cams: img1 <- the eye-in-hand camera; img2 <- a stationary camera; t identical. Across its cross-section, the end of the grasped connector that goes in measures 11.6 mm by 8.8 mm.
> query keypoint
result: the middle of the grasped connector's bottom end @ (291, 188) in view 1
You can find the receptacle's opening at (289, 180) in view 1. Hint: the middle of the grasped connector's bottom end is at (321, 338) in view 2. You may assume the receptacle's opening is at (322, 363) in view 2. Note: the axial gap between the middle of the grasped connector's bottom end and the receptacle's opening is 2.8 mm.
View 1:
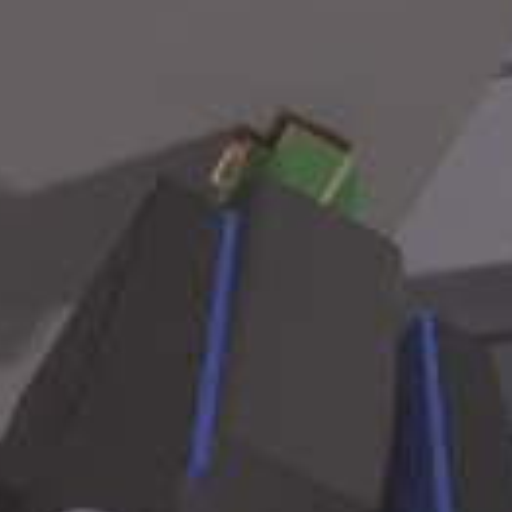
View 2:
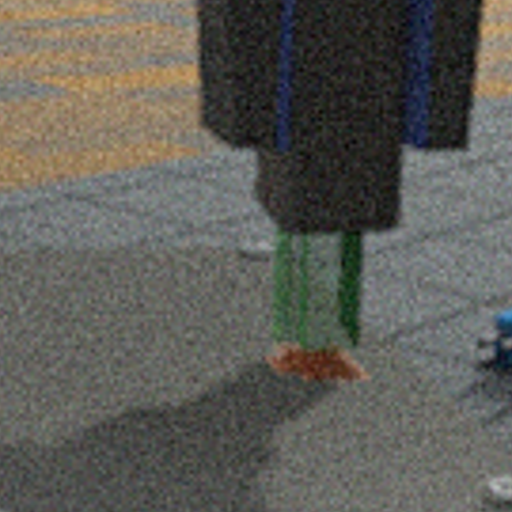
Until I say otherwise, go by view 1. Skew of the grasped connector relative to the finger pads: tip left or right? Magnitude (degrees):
right, 1°

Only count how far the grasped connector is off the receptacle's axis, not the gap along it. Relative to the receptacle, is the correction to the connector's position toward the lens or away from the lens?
Away from the lens

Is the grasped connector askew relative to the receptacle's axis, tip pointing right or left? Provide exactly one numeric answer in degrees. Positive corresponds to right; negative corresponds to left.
1

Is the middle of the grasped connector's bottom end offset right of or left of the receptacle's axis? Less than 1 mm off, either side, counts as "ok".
ok

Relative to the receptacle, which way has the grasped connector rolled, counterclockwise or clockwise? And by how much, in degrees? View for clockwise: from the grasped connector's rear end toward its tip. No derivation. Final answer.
clockwise, 4°

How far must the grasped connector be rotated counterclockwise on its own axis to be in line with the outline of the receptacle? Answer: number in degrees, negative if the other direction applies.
4

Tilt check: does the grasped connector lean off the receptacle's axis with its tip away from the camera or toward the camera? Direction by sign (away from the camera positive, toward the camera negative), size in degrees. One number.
0
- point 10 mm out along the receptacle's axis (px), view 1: (281, 242)
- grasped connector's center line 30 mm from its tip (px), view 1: (255, 409)
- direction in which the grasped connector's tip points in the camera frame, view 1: [0.05, -0.45, 0.89]
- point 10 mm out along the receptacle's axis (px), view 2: (327, 282)
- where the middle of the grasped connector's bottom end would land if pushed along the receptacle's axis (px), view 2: (319, 361)
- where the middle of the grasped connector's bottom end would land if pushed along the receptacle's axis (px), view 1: (293, 171)

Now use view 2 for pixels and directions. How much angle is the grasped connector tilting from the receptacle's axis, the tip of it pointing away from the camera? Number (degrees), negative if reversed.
1
